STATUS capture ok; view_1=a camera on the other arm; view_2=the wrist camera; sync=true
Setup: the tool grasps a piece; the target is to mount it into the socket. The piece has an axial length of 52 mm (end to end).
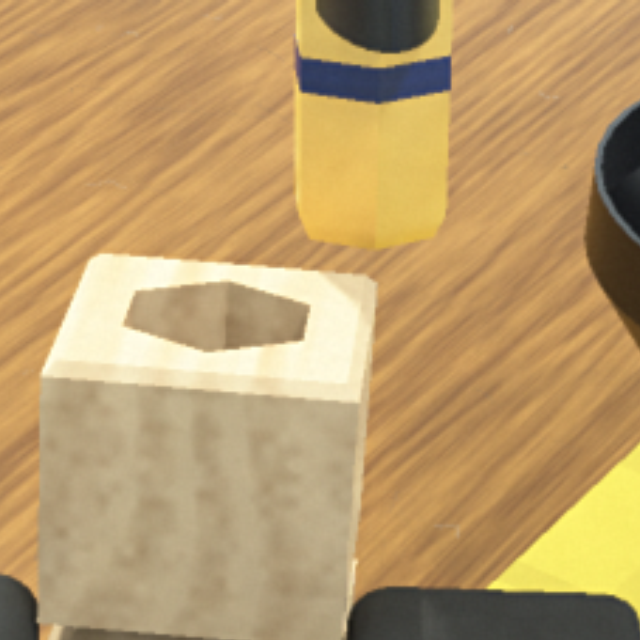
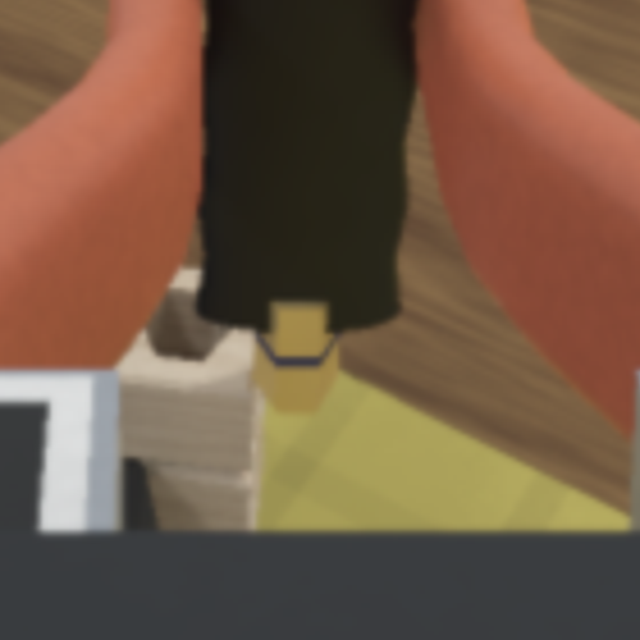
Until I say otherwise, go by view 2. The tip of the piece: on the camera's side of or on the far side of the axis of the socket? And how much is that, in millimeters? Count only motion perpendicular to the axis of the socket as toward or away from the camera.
camera's side, 4.9 mm

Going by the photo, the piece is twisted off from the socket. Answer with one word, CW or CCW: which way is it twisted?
CCW

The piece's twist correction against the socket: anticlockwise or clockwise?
The twist correction is clockwise.

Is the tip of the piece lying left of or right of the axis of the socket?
right

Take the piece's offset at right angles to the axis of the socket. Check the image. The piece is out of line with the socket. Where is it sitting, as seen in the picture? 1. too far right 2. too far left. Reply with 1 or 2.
1

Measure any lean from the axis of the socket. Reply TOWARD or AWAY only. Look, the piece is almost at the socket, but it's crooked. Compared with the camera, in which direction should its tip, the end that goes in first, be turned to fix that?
AWAY
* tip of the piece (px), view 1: (368, 226)
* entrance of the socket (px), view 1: (217, 315)
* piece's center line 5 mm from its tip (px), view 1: (371, 75)
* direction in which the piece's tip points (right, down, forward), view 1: [0.00, 0.86, 0.51]
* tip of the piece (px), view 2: (294, 387)
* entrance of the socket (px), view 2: (185, 324)
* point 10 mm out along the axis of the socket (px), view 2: (185, 227)
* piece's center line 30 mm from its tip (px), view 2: (308, 50)
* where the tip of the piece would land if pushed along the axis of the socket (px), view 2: (294, 392)
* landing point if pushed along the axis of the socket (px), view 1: (367, 244)

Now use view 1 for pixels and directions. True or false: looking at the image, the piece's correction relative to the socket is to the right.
False

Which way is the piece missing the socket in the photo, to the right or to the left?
It's missing it to the right.
